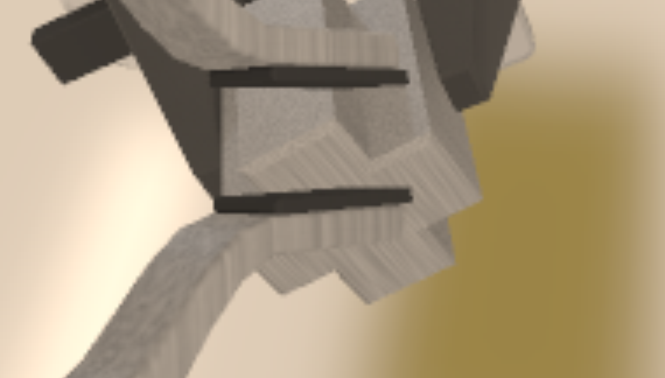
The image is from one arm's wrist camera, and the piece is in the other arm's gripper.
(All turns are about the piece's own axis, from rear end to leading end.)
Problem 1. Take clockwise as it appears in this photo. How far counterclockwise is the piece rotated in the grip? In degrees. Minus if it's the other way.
7.5

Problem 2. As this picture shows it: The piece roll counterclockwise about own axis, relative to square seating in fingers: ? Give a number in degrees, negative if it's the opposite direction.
7.5

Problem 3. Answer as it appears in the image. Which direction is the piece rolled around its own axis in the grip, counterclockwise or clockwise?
Counterclockwise

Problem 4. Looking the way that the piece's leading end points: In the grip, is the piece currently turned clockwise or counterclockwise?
Clockwise
